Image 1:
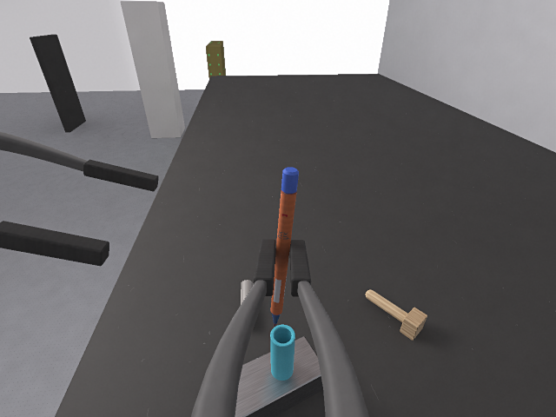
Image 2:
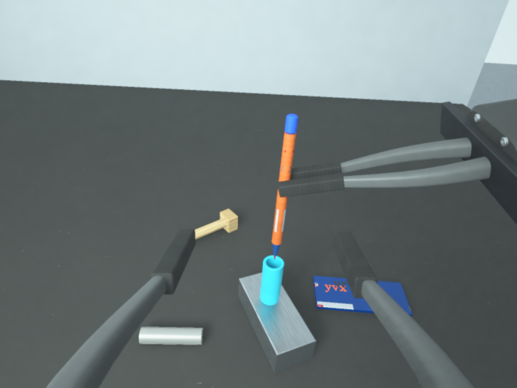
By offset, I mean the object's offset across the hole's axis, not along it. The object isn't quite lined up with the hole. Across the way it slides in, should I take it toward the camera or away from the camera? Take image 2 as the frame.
away
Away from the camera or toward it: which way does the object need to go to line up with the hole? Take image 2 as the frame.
away
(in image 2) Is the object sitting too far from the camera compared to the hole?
No
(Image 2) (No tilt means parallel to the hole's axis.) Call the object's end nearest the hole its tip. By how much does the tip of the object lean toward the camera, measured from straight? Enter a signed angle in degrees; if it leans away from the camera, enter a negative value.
4°
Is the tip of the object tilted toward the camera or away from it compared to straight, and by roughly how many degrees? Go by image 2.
Toward the camera, 4°
